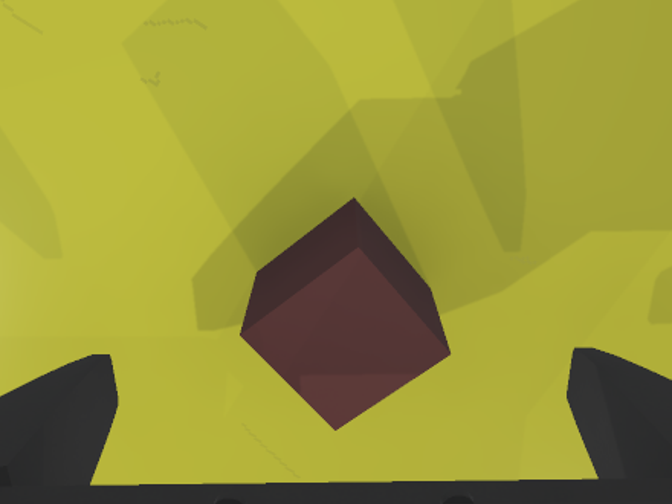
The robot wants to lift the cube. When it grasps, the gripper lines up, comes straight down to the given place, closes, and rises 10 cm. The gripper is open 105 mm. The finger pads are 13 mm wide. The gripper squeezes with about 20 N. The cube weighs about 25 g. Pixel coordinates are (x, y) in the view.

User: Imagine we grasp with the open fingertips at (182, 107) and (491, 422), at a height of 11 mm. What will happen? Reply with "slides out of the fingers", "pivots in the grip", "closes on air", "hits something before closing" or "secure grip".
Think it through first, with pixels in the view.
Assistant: Way in: clear.
The fingers overlap it by 20 mm from their tips.
Width at the pads: 29 mm
Once gripped, the pads press on it head-on.
Weight: about 25 g
Center of mass: (344, 309), 5 mm horizontally from the middle of where it's gripped
The pads can hold that.
Answer: secure grip
